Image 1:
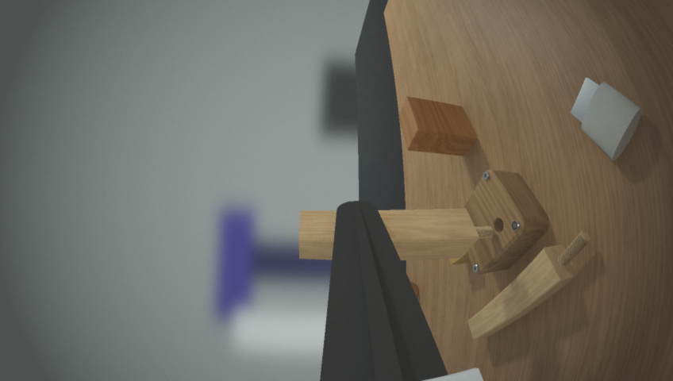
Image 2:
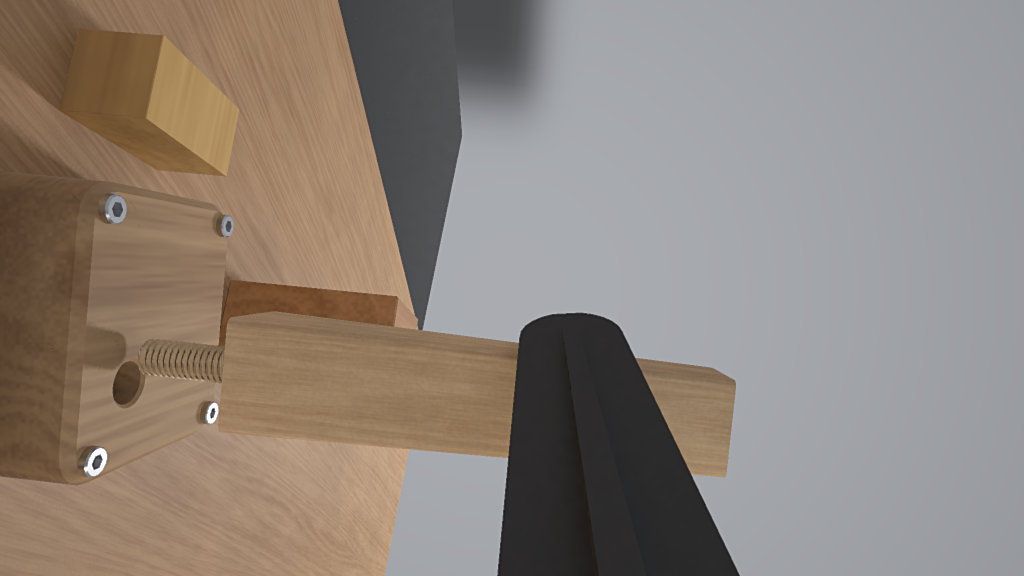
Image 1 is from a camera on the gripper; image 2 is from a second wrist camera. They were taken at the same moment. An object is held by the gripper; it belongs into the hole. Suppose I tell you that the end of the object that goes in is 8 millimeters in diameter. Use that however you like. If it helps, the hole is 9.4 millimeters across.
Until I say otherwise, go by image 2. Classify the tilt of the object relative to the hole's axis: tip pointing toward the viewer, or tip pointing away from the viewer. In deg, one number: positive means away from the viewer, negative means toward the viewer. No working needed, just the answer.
0
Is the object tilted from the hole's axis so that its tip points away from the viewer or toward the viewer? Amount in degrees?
0°
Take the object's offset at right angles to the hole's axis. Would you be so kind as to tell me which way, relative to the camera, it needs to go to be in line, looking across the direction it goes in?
Away from the camera
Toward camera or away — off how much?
1.6 mm toward the camera.
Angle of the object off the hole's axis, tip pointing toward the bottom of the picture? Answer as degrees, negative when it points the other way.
0
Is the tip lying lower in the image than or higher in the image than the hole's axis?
higher
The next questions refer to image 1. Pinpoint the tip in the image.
[489, 232]
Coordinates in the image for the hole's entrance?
[498, 225]
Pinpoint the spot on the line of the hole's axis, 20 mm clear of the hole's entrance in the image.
[475, 226]
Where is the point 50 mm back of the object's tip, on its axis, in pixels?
[424, 235]
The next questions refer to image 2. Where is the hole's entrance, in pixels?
[129, 383]
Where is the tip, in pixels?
[148, 356]
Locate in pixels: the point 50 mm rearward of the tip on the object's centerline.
[379, 381]
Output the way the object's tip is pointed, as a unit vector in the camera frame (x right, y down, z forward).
[-0.99, -0.10, 0.05]
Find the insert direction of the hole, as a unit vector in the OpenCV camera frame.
[-0.99, -0.10, 0.04]
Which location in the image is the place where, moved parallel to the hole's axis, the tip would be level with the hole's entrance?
[131, 354]
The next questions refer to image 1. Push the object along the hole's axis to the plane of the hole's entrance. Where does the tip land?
[493, 231]
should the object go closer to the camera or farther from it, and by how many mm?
closer to the camera, 4.9 mm
